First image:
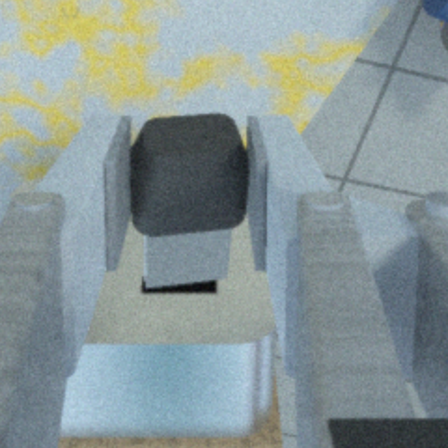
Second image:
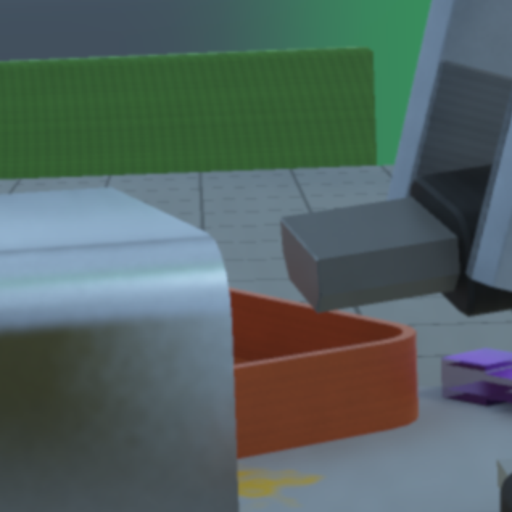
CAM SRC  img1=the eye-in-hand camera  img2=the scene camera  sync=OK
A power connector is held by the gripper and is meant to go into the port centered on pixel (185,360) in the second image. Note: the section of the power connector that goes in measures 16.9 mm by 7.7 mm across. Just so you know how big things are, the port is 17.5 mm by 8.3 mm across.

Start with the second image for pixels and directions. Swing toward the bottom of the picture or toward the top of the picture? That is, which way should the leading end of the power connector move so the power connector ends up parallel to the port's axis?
up
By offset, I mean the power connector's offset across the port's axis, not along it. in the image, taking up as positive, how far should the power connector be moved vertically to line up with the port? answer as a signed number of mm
-10 mm
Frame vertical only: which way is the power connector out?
Toward the top
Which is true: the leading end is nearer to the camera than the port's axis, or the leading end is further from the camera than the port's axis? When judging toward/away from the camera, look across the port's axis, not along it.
nearer
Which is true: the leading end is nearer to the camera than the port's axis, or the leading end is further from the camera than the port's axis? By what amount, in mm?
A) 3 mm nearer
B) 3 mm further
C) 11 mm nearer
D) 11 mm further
A
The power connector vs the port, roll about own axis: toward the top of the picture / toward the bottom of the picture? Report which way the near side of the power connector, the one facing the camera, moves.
down
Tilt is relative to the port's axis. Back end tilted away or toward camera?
toward
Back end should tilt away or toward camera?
away
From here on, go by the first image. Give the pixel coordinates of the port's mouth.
[179, 279]
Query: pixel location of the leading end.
[184, 268]
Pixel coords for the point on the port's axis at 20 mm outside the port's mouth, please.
[178, 212]
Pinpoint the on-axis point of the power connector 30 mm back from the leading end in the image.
[189, 160]
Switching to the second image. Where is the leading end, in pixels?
[299, 267]
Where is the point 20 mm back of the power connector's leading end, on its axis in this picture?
[456, 242]
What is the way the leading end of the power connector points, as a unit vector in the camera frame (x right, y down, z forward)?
[-0.98, 0.14, -0.14]
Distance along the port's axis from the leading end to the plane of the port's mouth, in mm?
14 mm
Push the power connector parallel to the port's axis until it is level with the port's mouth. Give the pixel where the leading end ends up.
[184, 276]
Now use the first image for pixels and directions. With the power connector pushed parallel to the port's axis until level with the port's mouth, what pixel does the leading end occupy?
[185, 317]
